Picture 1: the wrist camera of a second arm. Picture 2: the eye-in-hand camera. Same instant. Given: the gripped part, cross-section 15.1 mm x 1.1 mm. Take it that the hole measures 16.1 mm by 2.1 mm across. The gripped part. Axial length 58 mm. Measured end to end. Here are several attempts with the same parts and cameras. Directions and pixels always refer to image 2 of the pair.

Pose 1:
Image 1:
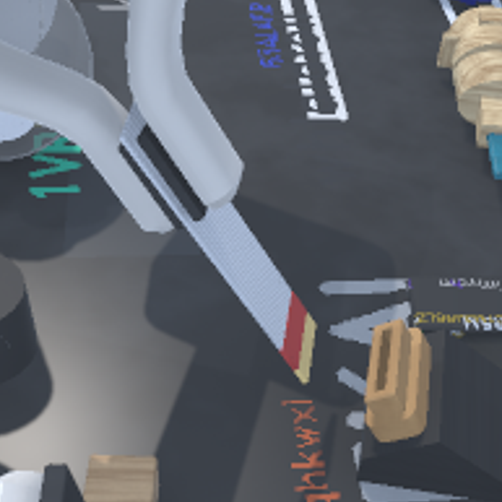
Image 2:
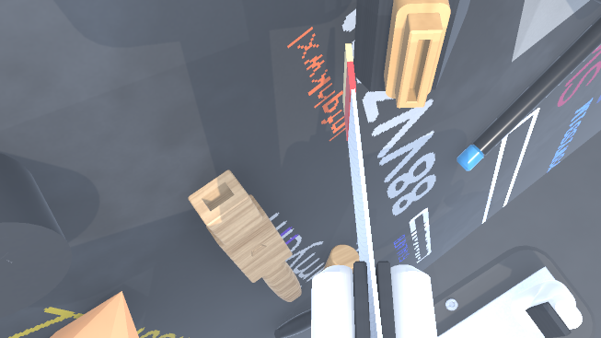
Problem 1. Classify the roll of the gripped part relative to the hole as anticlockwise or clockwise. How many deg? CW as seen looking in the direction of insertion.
Clockwise, 0.1 degrees

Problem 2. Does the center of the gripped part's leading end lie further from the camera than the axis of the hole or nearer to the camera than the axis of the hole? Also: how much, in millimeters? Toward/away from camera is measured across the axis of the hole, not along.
Nearer, 6.2 mm

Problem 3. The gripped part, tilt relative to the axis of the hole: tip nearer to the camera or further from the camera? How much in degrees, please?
Nearer, 4.3 degrees

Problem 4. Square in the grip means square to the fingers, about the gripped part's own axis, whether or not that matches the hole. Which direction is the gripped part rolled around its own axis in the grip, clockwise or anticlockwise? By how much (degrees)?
Clockwise, 0.3 degrees
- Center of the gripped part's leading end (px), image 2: (346, 74)
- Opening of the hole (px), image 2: (418, 73)

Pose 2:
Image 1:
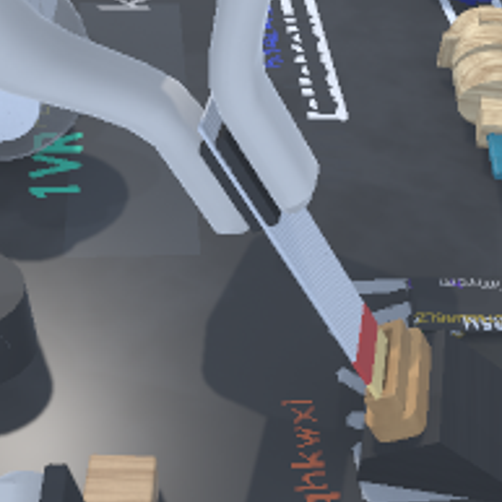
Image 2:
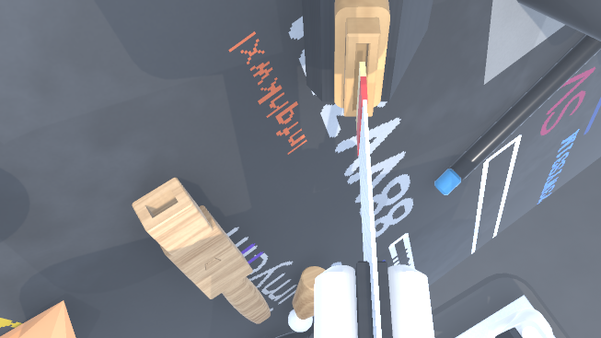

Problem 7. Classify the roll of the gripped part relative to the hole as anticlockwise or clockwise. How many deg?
0.0 degrees

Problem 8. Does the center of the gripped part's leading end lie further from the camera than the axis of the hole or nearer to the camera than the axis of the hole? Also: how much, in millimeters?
Further, 3.0 mm

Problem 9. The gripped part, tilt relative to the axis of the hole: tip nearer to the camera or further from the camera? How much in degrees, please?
Nearer, 0.4 degrees

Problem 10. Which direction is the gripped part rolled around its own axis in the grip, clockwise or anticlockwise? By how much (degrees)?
0.0 degrees
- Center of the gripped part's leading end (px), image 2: (360, 92)
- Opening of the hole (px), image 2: (360, 80)
